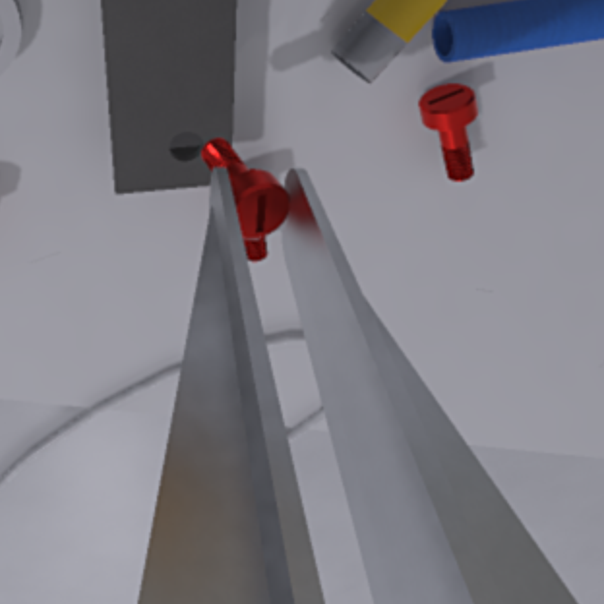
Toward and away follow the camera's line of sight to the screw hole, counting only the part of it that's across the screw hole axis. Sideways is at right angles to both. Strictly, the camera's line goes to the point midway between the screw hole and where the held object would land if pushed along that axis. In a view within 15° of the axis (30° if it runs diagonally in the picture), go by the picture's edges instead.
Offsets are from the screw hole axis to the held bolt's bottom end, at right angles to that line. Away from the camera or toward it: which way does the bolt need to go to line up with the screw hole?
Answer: away

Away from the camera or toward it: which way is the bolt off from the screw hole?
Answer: toward

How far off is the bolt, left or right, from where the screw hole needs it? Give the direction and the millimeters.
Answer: 6.9 mm right

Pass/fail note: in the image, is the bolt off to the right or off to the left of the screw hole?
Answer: Off to the right

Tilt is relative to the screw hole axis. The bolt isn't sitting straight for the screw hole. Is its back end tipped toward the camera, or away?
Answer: Away

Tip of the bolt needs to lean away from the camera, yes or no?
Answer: Yes

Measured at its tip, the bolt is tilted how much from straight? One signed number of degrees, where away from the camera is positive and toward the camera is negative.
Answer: -4°

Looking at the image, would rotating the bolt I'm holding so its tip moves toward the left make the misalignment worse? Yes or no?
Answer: Yes

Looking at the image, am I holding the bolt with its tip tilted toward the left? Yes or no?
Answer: Yes

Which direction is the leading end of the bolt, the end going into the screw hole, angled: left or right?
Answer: left
